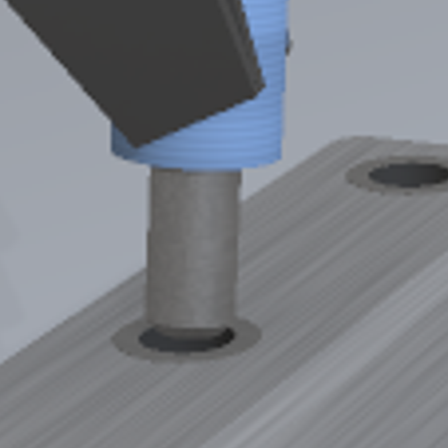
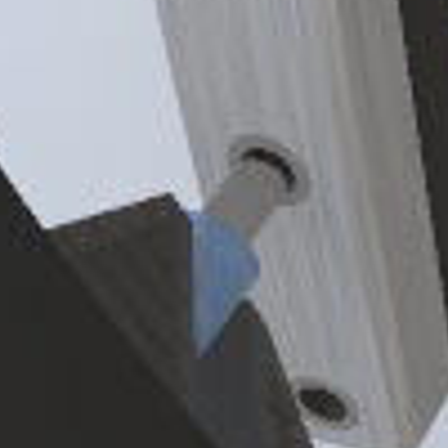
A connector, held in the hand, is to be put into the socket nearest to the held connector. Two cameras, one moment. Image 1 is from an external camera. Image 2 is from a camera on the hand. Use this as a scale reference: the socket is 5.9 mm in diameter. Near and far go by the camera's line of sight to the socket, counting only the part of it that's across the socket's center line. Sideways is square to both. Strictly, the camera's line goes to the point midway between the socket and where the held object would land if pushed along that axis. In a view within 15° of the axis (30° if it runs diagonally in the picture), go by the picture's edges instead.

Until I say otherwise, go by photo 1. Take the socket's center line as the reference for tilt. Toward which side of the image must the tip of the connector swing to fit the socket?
Right

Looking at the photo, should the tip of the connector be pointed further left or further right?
It should be pointed further right.

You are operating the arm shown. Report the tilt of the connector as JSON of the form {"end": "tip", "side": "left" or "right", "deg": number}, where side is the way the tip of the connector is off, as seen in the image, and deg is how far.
{"end": "tip", "side": "left", "deg": 3.8}

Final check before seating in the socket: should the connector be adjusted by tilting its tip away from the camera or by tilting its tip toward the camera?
It should be adjusted by tilting its tip 5.5° away from the camera.
